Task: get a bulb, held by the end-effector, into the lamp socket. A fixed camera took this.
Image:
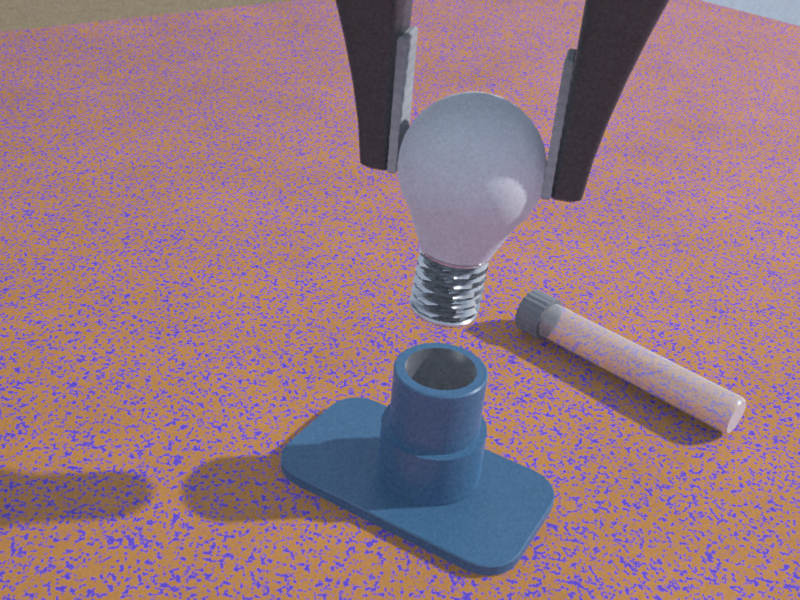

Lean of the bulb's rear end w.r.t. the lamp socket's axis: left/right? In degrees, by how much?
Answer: right, 3.9°
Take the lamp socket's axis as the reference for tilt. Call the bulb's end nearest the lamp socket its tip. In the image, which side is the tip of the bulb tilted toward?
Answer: Left
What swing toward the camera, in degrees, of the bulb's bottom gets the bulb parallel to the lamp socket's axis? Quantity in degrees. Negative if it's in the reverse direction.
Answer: -1.3
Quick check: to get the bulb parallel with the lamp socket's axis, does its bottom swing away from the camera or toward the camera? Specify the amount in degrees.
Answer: away, 1.3°
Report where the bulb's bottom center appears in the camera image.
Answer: (443, 310)
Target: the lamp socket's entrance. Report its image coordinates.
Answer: (441, 368)
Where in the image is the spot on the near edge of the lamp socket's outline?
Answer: (438, 389)
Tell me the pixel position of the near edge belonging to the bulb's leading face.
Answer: (441, 326)
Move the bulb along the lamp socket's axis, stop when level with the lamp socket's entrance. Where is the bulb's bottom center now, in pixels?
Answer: (436, 369)
